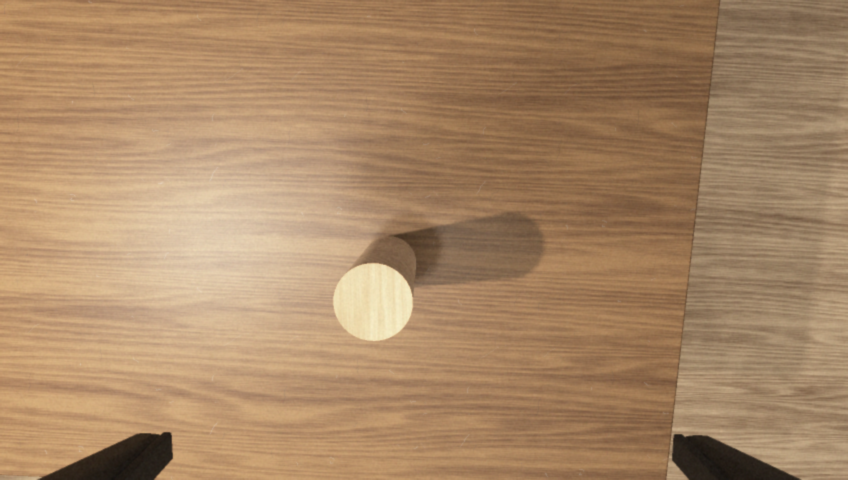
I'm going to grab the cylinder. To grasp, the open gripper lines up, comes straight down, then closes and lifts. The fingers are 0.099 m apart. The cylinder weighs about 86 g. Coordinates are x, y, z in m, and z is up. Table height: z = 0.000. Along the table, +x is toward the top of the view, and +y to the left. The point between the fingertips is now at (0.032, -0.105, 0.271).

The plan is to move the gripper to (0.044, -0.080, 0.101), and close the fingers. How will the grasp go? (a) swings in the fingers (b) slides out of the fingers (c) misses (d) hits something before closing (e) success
b

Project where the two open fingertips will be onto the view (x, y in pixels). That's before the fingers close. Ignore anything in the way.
(281, 256) and (469, 257)

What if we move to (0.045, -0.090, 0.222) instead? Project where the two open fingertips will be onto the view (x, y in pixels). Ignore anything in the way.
(203, 317) and (543, 319)

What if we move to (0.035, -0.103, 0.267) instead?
(174, 423) and (656, 425)

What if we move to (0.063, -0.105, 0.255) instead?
(199, 276) and (646, 278)

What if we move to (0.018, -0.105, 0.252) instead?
(214, 462) and (630, 463)

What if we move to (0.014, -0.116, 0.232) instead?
(284, 435) and (640, 436)

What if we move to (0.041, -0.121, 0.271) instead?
(254, 403) and (757, 405)
